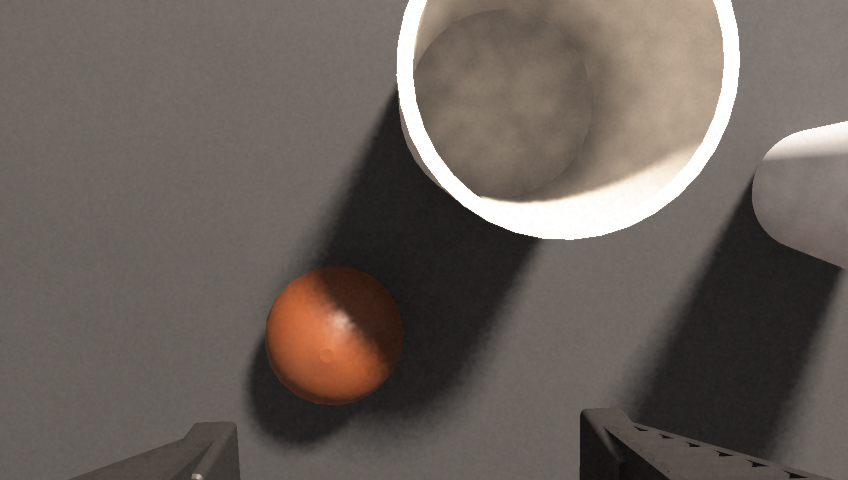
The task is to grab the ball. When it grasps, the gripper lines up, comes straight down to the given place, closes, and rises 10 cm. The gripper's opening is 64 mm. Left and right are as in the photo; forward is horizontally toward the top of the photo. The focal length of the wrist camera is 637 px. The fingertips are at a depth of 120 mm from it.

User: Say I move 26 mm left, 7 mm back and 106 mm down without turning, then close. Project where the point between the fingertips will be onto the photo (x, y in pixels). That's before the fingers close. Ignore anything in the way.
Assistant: [332, 338]

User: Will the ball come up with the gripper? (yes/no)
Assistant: yes
